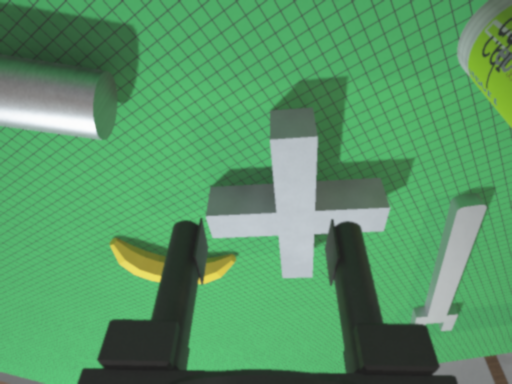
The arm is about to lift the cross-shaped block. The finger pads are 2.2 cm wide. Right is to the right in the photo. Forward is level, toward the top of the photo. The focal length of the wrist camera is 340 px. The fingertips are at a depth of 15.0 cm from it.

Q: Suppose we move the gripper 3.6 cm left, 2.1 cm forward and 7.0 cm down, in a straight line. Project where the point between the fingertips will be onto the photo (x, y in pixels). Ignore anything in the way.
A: [200, 104]

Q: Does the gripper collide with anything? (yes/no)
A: no
